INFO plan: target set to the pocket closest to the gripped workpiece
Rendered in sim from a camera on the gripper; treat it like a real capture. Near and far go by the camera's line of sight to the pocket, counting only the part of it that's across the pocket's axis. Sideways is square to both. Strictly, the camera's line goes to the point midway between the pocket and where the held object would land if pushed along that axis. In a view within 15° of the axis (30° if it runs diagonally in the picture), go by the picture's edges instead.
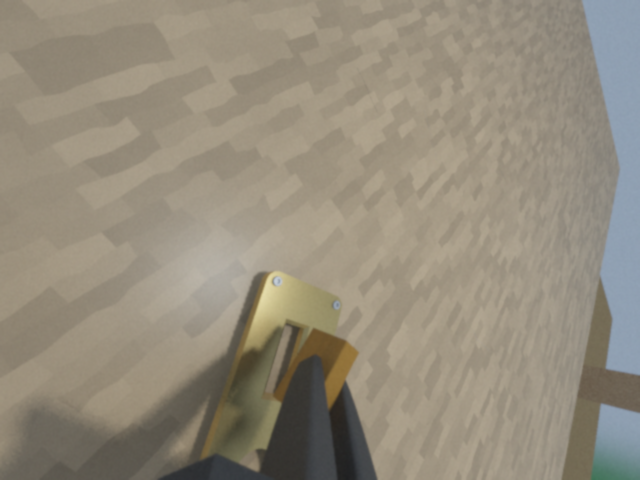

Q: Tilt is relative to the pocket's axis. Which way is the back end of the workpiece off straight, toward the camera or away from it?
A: Away from the camera, by 7.0°.
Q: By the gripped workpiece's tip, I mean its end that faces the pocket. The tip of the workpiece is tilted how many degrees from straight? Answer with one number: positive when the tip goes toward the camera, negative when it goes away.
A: +7.0°
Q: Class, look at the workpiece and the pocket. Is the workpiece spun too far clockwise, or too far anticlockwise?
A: clockwise
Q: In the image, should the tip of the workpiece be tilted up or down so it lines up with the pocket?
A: down
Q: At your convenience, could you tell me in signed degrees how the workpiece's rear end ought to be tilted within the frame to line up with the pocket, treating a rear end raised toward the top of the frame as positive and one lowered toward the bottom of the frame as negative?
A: +4.1°
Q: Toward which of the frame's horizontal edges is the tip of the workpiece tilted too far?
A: Toward the top edge
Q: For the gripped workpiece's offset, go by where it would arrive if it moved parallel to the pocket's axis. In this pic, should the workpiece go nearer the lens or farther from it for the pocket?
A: Farther
